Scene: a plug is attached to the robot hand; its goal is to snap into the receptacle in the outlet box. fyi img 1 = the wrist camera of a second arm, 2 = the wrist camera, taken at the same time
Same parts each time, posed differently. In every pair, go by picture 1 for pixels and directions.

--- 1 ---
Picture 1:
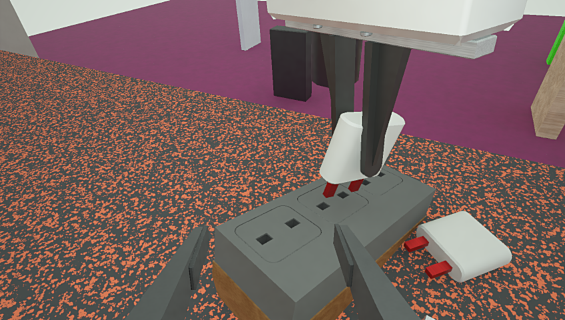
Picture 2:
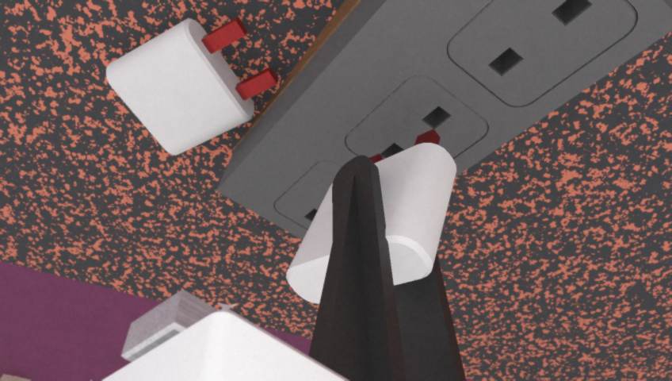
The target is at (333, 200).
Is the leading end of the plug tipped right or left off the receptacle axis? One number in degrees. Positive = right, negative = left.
-8.8

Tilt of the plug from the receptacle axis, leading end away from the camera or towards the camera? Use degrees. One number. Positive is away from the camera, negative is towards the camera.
4.6
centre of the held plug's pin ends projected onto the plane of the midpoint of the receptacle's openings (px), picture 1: (338, 200)
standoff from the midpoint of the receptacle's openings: 6.4 mm

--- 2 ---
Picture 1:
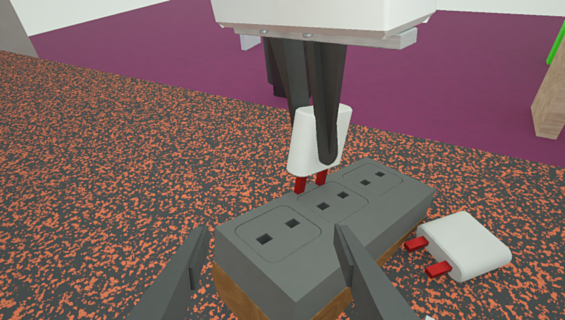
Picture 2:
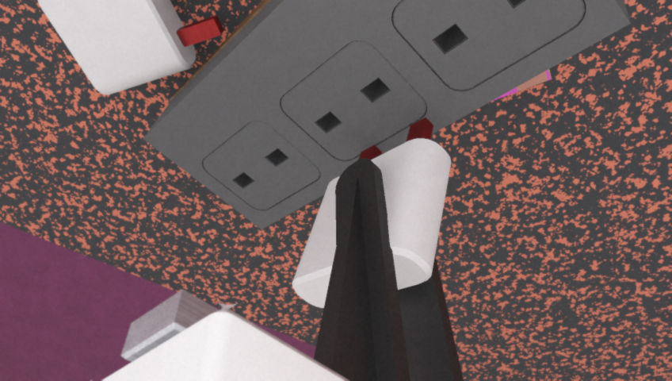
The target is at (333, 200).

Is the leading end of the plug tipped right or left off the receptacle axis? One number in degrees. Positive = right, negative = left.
-0.8

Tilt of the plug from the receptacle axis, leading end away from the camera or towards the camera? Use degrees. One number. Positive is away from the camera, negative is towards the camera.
-2.9

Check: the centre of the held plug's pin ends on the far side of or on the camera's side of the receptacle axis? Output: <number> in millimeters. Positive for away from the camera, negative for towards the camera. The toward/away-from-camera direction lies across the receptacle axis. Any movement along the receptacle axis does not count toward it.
5.0
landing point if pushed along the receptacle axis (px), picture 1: (309, 190)
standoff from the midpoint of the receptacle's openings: 2.1 mm
